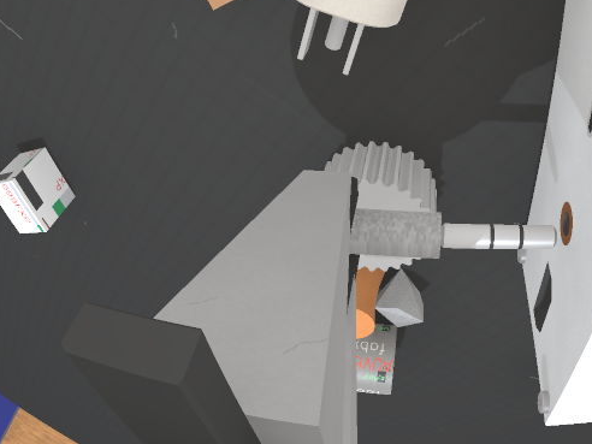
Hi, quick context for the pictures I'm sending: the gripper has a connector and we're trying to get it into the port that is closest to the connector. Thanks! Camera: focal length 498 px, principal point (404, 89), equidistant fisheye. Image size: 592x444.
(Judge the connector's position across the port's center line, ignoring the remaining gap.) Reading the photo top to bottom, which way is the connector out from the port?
Toward the bottom
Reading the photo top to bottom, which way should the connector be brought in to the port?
Toward the top
